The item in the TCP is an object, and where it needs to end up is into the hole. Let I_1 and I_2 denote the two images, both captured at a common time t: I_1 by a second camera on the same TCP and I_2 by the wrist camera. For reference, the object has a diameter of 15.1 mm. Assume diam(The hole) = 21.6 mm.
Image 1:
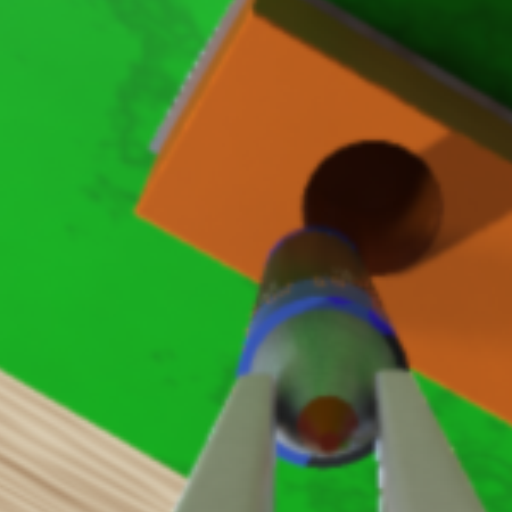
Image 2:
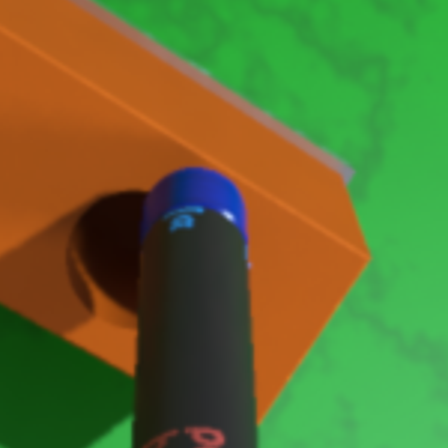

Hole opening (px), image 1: (372, 209)
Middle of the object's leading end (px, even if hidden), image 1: (314, 275)
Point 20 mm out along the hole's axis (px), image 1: (378, 245)
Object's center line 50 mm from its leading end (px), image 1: (317, 315)
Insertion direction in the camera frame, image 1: [-0.02, -0.28, 0.96]
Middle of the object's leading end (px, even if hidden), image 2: (194, 213)
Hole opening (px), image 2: (136, 261)
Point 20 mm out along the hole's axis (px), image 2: (132, 306)
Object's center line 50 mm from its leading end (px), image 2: (194, 414)
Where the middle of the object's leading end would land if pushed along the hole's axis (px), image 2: (194, 203)
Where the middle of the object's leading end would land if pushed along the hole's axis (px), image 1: (313, 265)
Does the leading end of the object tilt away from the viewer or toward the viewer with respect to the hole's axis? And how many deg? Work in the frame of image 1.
Away, 12 deg
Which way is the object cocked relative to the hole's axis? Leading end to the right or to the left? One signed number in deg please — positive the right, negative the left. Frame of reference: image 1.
-1
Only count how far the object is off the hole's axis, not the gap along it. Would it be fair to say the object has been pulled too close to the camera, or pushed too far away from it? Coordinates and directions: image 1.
pushed
